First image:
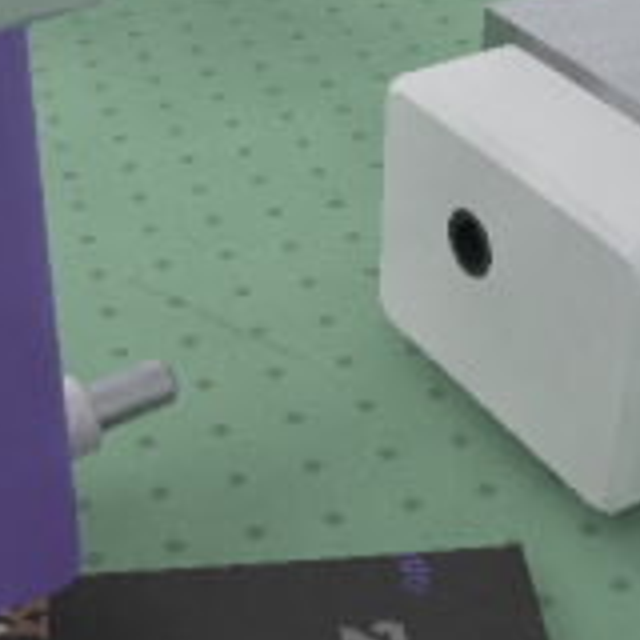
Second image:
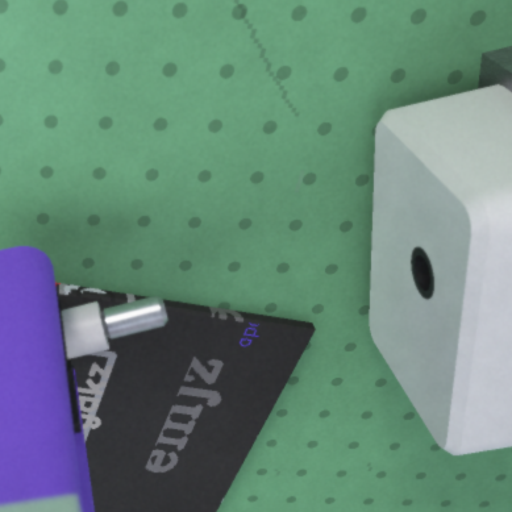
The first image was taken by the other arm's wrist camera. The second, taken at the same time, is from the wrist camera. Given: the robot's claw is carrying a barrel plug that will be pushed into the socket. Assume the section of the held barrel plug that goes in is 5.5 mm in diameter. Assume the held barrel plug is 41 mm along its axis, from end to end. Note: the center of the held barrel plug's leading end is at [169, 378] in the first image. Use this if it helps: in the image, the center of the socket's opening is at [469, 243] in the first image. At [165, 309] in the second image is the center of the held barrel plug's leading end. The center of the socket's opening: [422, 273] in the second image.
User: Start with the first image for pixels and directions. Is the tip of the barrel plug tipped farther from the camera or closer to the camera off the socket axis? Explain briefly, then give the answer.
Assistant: If it were straight, the barrel plug would be seen about 70° from end-on
It's seen about 68° from end-on
Its tail end leans 70 - 68 = 2° closer to the camera, so its tip points farther from the camera
So: farther

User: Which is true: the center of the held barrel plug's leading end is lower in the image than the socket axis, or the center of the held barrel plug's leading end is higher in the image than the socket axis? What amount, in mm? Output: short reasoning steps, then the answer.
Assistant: Tip at [169, 378], socket at [469, 243]
Gap along the axis ≈ 40.6 mm
Pushed straight in, it lands at [467, 271]
Its miss has a component of 25.9 px down in the image
Scale that way ≈ 8.33 px/mm
Offset = 25.9 / 8.33 = 3.1 mm
So: 3.1 mm lower

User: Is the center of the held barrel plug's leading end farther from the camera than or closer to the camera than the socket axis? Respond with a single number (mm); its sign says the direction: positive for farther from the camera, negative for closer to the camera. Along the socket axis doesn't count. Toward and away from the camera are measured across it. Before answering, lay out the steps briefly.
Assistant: The first image: tip at [169, 378], socket at [469, 243]
The second image: tip at [165, 309], socket at [422, 273]
Let g be the gap along the axis, d the offset away from the first image's camera, and s the offset downward in the first image
s ≈ 3.1 mm
In the first image it looks 36.1 mm out along the axis: 0.85 g + 0.52 d = 36.1
In the second image it looks -2.6 mm across the axis (down is positive): -1.0 d + 0.04 s = -2.6
Solving: g = 40.8 mm, d = 2.7 mm
So: 2.7
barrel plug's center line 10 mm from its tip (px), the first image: [90, 410]
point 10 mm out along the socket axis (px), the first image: [400, 267]
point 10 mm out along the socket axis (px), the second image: [357, 286]
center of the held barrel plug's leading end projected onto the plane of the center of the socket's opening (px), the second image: [411, 259]
